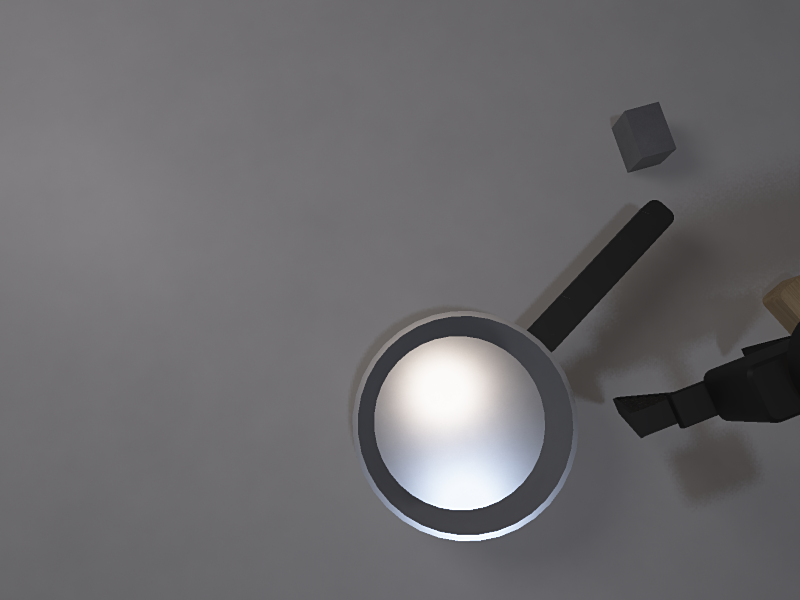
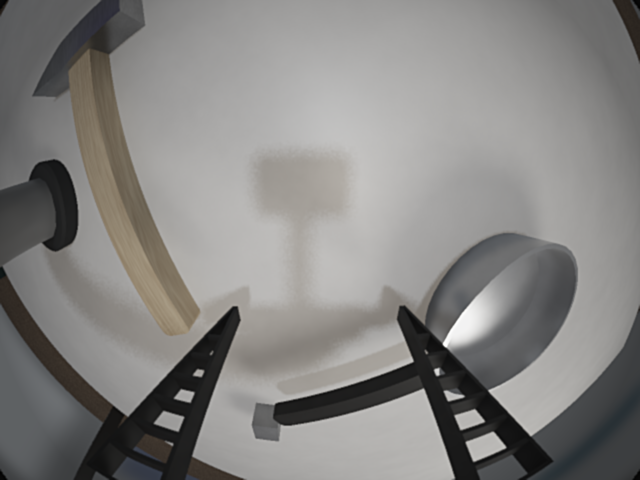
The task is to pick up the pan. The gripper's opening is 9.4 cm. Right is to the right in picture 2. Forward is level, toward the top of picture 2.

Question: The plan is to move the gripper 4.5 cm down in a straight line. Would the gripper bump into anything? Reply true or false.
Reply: true
